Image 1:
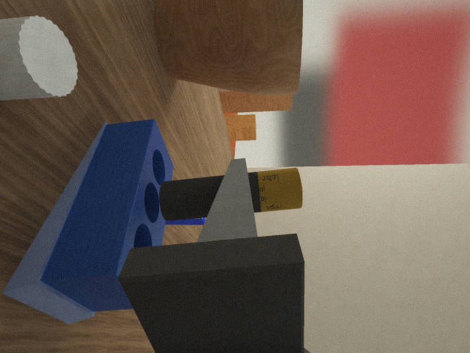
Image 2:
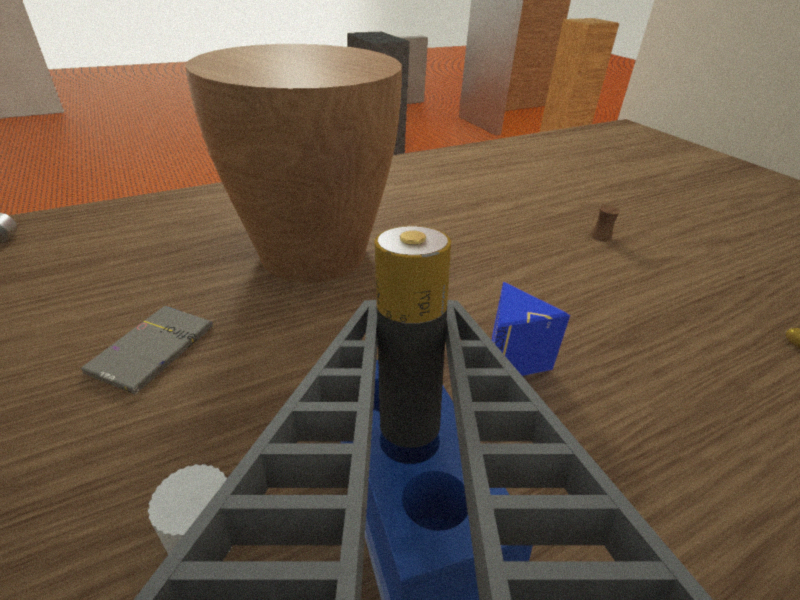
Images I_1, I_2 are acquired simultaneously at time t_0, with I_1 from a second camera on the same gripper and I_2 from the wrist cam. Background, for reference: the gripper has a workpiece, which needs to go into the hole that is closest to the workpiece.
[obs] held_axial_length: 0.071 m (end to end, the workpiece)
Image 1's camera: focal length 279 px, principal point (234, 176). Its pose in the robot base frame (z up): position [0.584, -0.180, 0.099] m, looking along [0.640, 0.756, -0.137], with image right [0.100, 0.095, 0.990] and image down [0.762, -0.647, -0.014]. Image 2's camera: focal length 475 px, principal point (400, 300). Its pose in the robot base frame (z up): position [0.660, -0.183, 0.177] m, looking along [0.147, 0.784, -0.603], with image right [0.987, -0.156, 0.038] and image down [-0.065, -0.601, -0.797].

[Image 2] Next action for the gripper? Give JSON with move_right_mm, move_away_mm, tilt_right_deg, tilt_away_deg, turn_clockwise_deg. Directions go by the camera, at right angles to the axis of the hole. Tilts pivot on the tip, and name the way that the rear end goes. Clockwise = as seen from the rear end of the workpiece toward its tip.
{"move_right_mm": -0.1, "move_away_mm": -0.2, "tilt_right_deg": 0, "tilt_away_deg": 0, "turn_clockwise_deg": 0}
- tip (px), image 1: (165, 201)
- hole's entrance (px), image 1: (152, 202)
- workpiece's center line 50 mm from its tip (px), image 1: (260, 191)
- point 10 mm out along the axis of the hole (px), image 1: (170, 200)
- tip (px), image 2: (410, 425)
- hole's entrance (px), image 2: (409, 439)
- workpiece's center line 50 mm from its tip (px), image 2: (411, 302)
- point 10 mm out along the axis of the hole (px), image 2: (410, 419)
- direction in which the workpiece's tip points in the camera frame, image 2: [0.00, 0.86, 0.51]
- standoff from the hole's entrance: 7 mm
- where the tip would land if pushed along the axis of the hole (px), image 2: (409, 439)
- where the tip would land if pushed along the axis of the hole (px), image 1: (152, 202)
